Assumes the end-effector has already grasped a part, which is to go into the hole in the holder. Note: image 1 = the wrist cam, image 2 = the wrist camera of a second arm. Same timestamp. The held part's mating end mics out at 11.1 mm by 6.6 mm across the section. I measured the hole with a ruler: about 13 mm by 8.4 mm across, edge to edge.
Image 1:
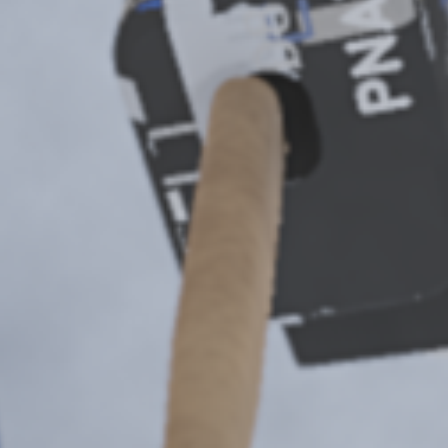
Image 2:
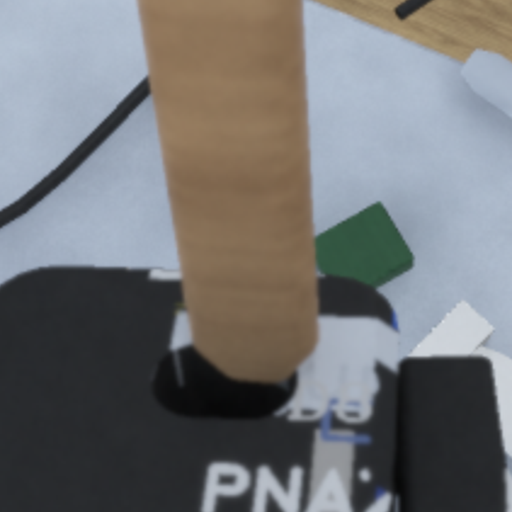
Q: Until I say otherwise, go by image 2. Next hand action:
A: Twist the part 5° counterclockwise, as seen from its rear end. Shift the part 3.1 mm left and 1.3 mm closer to the camera. Then slide it straight in.
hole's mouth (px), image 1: x=276, y=127
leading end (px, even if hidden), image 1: x=251, y=107
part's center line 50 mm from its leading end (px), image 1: x=212, y=400
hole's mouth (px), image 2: x=224, y=380
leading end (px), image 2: x=258, y=363
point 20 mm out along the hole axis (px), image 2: x=202, y=218
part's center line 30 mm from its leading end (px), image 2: x=230, y=99
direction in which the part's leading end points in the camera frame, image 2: [0.01, 0.66, 0.75]
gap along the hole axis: 0.2 mm
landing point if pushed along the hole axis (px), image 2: x=258, y=364
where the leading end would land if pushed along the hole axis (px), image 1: x=251, y=107
